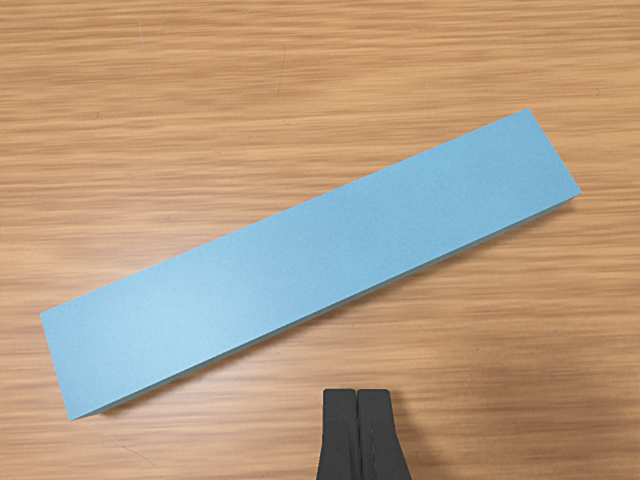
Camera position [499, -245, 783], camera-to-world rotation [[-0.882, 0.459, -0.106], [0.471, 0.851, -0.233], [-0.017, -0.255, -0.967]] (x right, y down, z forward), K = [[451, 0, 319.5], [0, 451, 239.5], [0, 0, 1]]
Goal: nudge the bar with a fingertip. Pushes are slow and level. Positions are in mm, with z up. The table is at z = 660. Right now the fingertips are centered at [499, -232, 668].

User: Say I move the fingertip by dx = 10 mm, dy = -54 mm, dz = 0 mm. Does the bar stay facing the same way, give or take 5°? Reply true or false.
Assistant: false

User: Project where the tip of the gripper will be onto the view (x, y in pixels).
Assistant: [223, 233]

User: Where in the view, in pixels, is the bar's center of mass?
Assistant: [318, 257]

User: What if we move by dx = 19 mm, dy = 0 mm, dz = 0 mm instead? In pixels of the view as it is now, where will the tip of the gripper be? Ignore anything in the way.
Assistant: [283, 448]
